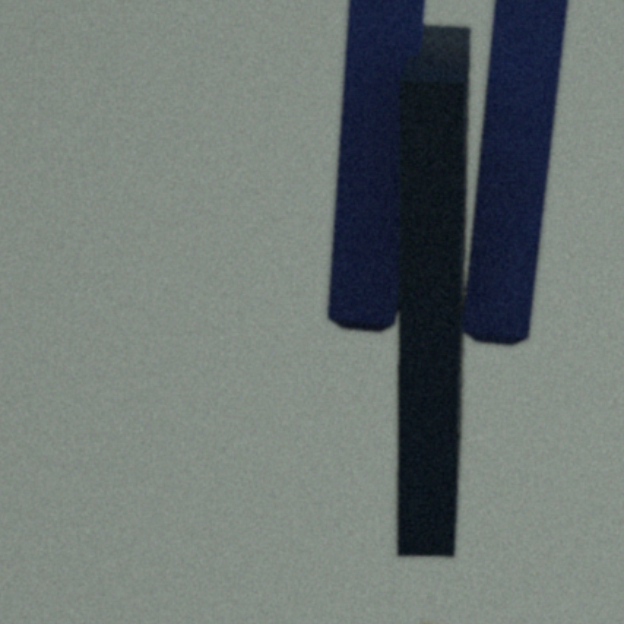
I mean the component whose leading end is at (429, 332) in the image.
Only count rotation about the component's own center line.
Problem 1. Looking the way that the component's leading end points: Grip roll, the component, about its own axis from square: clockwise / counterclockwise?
Clockwise

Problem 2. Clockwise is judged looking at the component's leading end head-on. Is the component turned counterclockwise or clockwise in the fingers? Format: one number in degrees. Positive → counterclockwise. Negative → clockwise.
4

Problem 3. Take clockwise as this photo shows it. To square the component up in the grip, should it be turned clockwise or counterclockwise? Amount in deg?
Clockwise, 4 deg

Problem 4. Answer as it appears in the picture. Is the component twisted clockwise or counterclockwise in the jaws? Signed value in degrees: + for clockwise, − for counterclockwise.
-4
